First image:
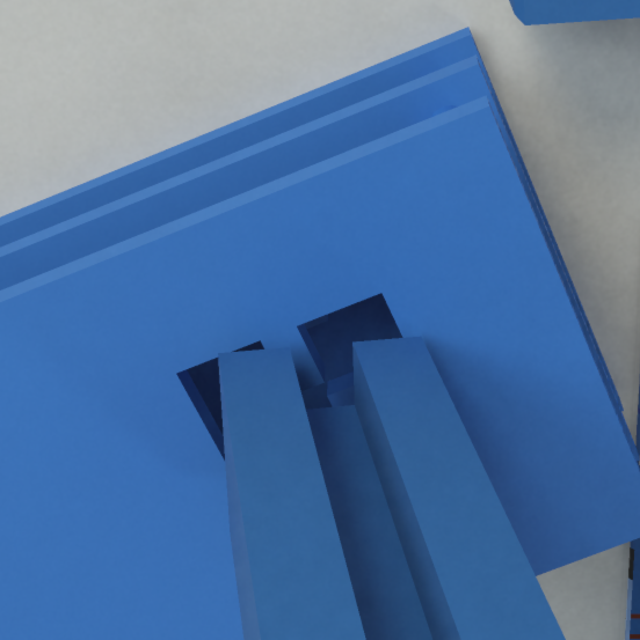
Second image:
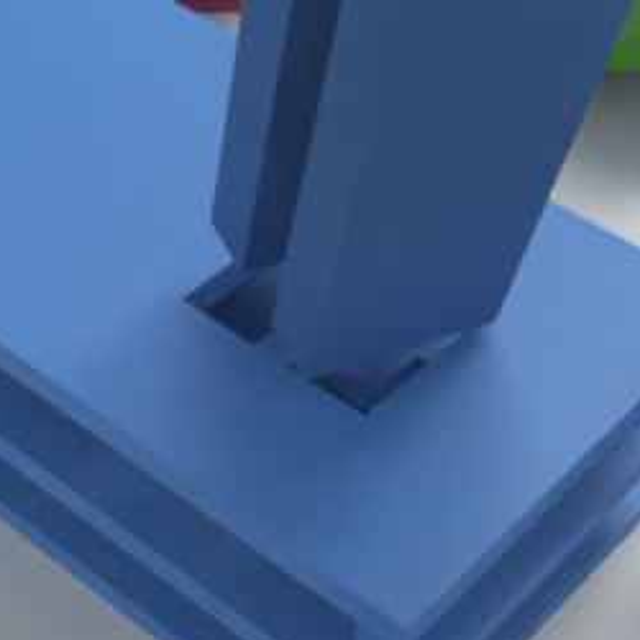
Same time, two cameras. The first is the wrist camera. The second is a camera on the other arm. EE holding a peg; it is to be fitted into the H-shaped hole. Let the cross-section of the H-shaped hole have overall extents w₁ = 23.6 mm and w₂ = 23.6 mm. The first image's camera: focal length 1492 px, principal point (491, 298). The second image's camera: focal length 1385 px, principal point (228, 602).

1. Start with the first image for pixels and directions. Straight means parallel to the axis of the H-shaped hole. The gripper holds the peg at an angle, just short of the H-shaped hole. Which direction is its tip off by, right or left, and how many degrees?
Left, 8.2 degrees
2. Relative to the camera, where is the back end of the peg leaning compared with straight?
Toward the camera
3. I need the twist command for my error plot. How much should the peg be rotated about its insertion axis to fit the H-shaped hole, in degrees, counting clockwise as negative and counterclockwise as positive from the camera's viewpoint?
22.2°
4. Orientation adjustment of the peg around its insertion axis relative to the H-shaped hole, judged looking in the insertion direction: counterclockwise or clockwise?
counterclockwise
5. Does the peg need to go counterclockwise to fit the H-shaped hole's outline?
Yes
